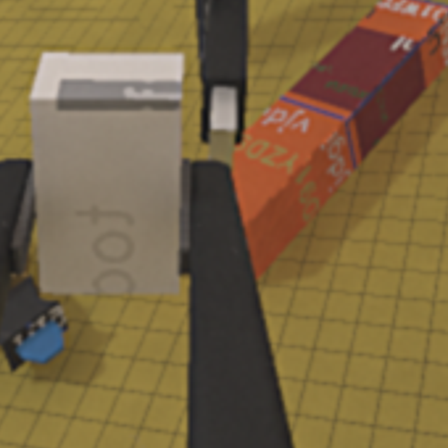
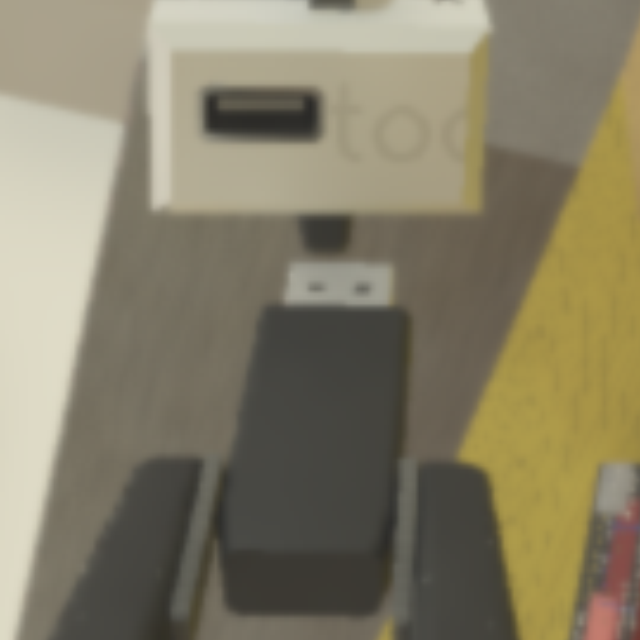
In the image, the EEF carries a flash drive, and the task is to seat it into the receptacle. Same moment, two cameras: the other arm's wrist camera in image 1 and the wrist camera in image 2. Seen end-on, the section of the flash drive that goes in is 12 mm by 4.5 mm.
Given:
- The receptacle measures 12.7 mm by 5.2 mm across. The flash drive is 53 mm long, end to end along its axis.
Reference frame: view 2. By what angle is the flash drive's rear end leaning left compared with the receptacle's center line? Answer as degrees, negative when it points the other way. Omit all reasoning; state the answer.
+5
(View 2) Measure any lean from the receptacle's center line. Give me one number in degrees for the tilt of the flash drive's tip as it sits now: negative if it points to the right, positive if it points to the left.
-5°
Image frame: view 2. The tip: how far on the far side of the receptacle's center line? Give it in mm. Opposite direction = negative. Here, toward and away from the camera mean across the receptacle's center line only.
+21
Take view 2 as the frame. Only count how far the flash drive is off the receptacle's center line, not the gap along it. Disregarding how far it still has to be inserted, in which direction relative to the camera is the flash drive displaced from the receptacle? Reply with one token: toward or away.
away
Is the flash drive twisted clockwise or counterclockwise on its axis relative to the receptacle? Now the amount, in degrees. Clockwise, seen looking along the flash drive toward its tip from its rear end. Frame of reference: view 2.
2 degrees counterclockwise
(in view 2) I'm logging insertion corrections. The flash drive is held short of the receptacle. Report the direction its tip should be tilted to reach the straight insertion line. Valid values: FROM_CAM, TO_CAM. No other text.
FROM_CAM
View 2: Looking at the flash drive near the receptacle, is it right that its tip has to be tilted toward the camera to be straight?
No
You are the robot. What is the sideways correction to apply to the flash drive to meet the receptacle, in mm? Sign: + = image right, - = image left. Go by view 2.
-10 mm
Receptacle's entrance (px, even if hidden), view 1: [105, 109]
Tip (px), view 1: [221, 154]
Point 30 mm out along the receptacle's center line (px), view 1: [119, 25]
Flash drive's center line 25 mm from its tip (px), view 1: [225, 70]
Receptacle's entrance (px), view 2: [260, 114]
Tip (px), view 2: [343, 279]
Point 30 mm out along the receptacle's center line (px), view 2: [252, 236]
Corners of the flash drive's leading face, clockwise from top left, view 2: [292, 261], [394, 263], [394, 296], [292, 294]
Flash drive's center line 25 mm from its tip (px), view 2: [326, 404]
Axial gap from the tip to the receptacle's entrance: 1 mm
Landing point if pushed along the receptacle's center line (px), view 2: [343, 276]
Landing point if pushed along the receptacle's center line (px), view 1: [221, 157]
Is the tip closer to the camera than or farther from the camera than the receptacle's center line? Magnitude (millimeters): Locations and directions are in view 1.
9 mm farther
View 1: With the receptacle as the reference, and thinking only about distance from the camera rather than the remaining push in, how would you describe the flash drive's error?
Further from the camera than the target
